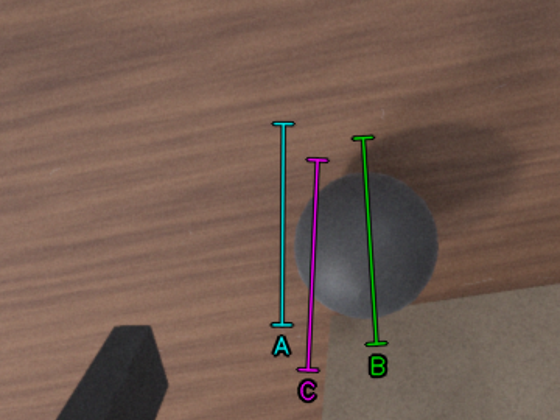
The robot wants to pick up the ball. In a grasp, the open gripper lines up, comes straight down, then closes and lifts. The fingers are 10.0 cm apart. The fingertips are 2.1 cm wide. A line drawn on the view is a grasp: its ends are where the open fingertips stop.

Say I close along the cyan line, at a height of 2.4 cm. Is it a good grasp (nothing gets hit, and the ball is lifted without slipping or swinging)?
No.
